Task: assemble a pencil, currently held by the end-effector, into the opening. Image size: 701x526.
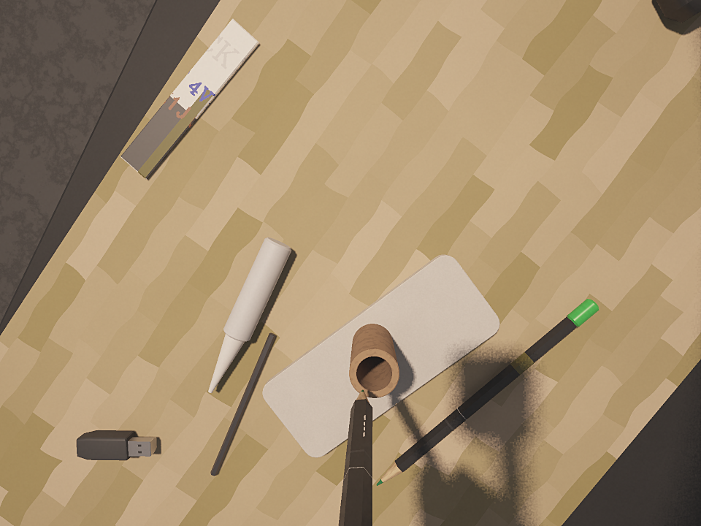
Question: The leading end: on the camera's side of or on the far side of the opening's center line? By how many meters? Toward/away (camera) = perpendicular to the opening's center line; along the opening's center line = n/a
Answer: far side, 0.003 m
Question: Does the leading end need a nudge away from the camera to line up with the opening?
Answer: no
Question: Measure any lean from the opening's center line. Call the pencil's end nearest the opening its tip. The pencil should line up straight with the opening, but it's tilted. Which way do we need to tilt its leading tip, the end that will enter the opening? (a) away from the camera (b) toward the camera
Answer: a
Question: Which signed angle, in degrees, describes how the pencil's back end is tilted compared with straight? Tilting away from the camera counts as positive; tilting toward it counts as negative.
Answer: +2°
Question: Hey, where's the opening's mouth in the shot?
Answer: (374, 373)
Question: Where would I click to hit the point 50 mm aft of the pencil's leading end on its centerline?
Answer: (358, 461)
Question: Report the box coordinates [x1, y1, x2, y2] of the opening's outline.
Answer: [356, 356, 392, 391]
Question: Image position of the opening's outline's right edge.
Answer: (392, 373)
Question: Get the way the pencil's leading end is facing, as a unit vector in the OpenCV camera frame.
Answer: [0.05, -0.13, 0.99]
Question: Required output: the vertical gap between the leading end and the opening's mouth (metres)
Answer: 0.009 m
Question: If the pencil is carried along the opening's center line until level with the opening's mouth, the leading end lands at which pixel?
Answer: (362, 382)
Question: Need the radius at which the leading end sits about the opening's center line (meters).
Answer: 0.006 m
